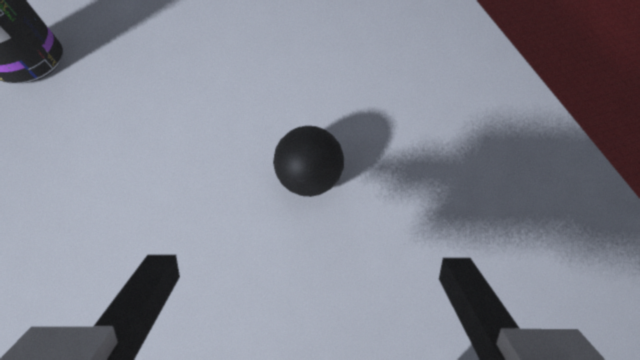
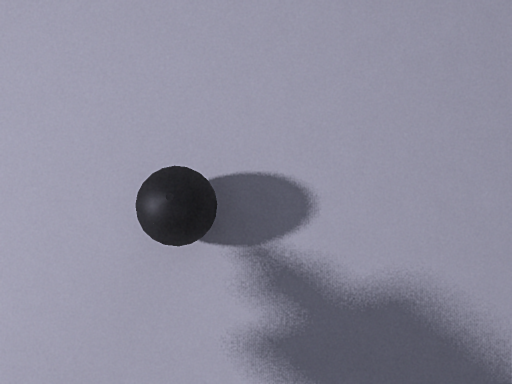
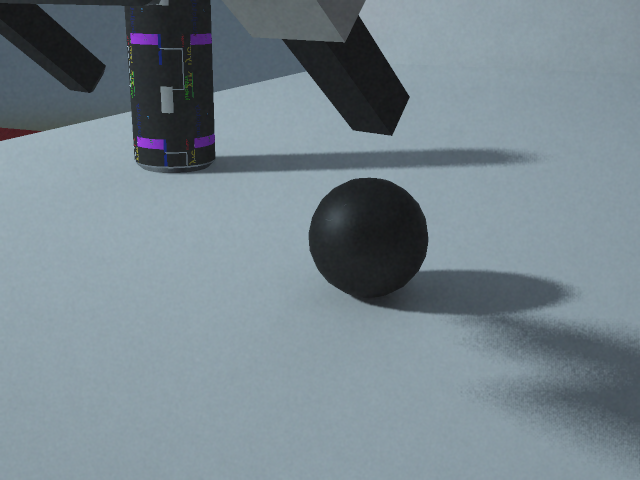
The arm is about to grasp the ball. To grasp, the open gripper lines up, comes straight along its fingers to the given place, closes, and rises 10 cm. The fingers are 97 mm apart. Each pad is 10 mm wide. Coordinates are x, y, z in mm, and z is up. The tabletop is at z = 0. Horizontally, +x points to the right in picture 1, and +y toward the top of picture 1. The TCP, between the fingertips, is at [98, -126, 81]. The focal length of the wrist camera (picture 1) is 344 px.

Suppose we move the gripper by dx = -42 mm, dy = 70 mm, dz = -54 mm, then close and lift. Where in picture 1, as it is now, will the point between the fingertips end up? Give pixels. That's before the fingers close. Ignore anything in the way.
[243, 168]

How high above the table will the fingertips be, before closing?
27 mm

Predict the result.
A finger hits the ball on the way in.

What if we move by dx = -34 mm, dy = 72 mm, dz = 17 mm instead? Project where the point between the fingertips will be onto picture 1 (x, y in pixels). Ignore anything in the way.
[233, 84]

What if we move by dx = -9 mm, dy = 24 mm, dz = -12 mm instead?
[290, 215]
